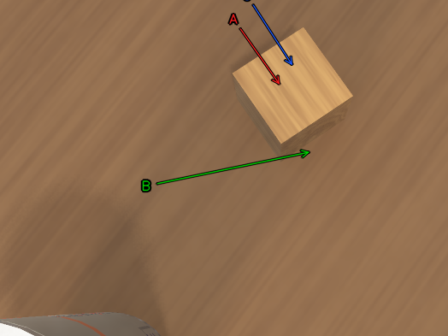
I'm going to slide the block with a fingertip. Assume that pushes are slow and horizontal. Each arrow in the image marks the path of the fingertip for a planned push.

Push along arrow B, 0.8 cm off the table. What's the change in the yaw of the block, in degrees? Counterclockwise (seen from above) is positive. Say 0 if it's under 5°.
40

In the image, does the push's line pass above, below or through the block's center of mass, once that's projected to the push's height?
Below it
